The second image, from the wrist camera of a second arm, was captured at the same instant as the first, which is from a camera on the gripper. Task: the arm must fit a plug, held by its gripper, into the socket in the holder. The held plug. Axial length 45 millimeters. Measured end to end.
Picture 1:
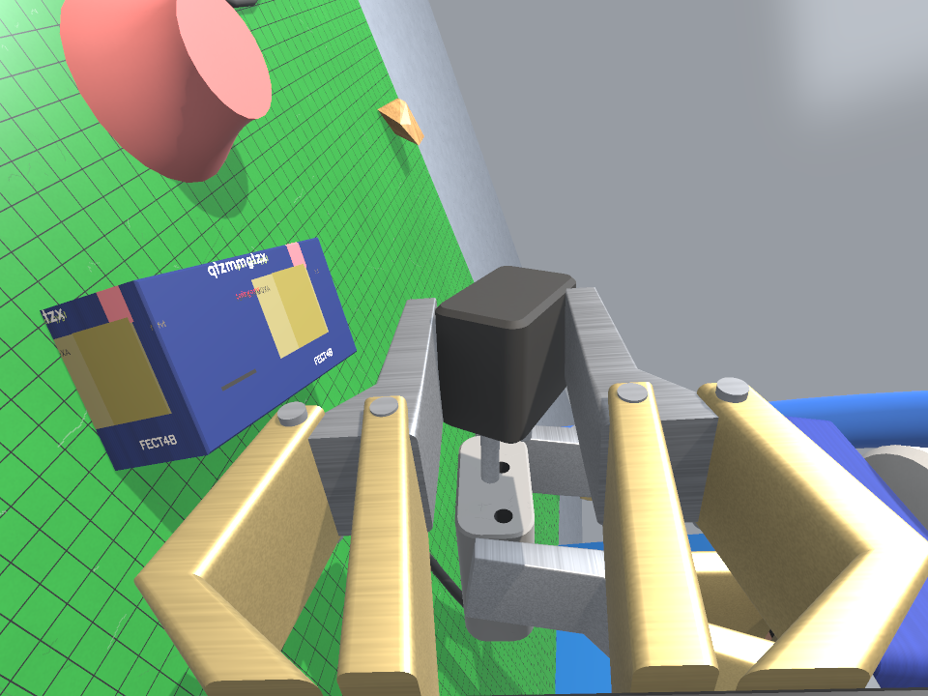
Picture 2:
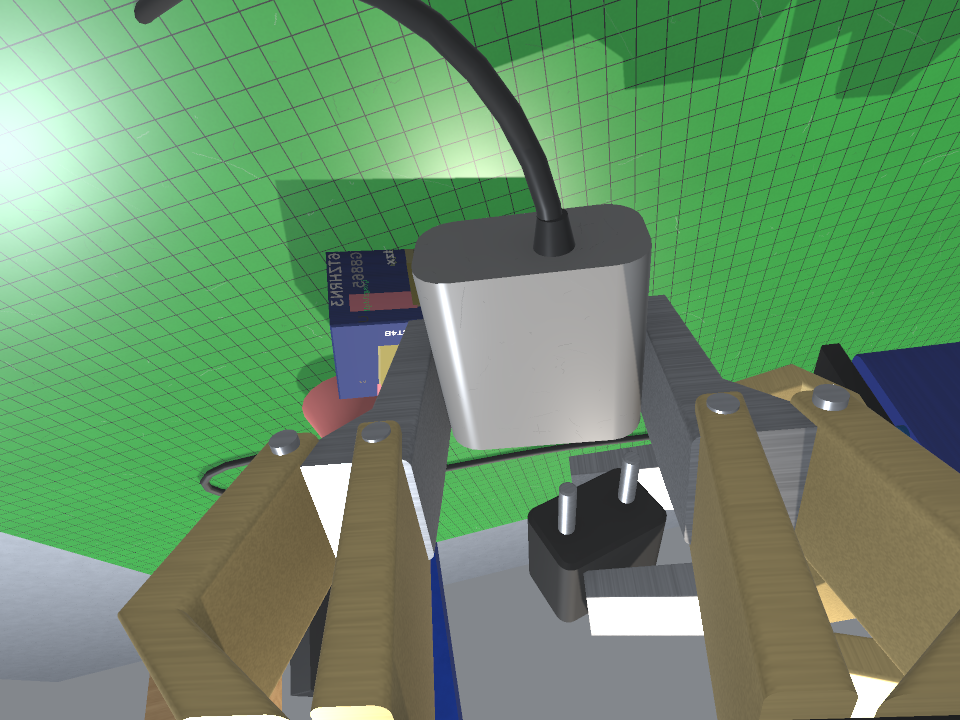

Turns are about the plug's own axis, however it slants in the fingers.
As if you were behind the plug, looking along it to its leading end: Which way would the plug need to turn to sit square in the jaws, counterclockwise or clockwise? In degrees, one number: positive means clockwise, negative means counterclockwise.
-28

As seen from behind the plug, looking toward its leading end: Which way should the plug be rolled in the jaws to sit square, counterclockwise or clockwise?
counterclockwise

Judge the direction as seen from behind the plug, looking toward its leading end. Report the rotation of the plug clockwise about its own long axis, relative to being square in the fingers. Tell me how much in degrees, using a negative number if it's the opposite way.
28

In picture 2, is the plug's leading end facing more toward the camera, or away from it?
toward
